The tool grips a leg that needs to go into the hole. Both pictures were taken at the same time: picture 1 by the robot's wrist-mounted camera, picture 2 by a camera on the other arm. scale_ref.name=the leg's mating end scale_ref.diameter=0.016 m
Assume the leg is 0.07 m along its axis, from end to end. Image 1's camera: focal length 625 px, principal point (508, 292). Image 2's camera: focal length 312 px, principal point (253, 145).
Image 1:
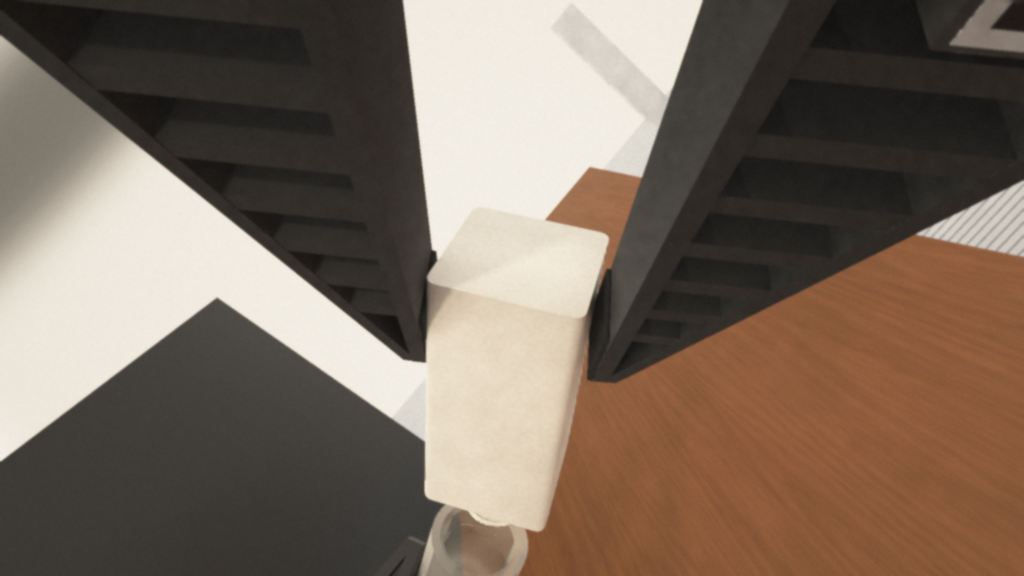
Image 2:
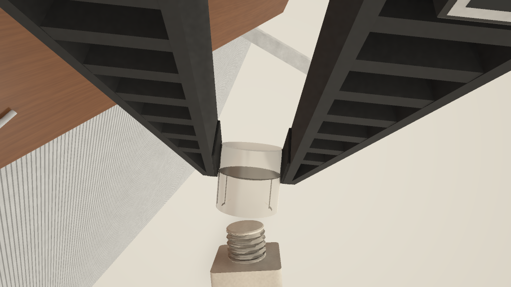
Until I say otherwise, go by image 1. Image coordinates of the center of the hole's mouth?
(480, 537)
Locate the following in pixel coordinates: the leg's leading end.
(496, 498)
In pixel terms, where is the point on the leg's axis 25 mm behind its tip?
(504, 429)
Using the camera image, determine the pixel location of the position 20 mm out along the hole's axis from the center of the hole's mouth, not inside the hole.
(499, 490)
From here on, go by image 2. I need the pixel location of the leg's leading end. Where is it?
(245, 225)
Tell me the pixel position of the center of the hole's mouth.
(246, 207)
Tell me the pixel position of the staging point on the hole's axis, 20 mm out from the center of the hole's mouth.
(242, 256)
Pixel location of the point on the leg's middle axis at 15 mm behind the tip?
(247, 261)
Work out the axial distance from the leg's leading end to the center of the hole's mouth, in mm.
9.5
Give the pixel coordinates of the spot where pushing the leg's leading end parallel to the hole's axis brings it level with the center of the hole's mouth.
(247, 203)
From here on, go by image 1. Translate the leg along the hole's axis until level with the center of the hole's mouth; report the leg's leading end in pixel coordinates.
(487, 519)
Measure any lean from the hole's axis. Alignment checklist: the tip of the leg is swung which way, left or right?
right
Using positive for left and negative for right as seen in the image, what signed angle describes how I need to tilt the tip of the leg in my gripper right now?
9°
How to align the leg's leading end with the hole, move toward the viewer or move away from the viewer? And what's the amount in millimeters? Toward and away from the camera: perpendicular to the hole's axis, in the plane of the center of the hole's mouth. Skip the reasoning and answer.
5.3 mm toward
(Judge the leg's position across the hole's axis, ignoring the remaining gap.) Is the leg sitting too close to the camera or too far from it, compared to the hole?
Too far
